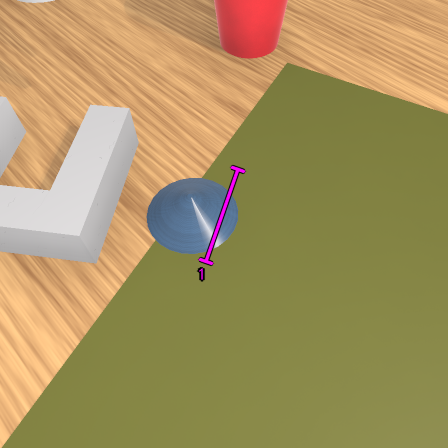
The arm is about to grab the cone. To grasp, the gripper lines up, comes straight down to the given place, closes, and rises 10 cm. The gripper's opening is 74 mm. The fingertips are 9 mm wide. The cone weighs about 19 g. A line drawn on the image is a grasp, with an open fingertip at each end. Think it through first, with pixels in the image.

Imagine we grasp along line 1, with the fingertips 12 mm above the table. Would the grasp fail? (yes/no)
Open fingertips: (205, 261) and (237, 169)
Way in: clear.
Between the pads: nothing. They close 3 mm short of it.
Answer: yes
